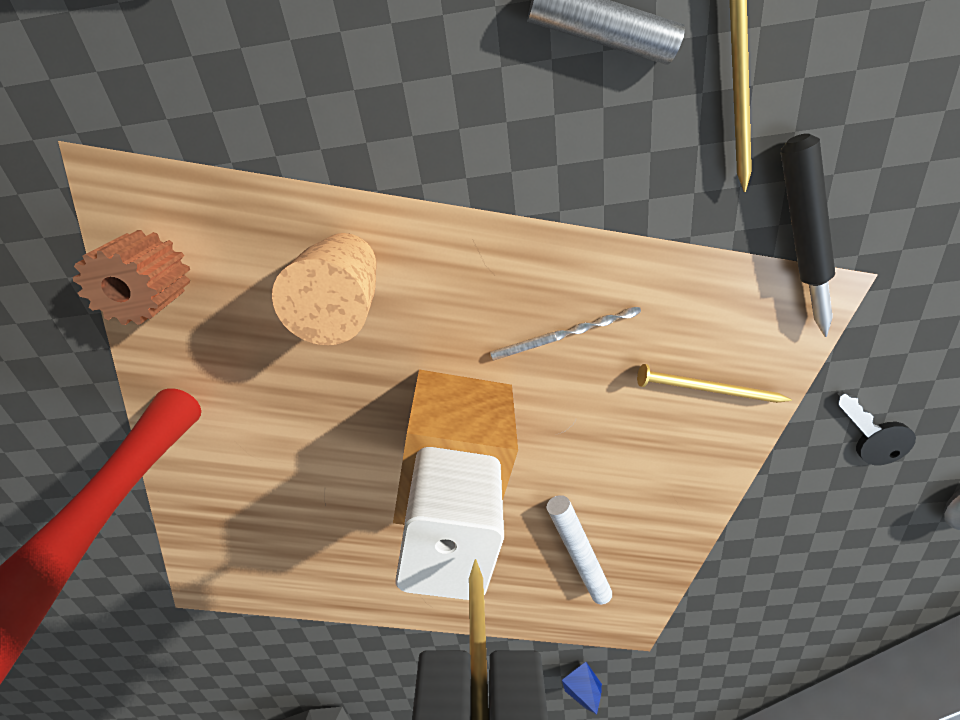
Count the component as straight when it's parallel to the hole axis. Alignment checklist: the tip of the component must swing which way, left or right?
right
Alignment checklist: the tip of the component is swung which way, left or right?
left
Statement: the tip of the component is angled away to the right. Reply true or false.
false
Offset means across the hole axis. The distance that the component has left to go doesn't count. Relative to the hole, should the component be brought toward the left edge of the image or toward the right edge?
It should be brought toward the left edge.
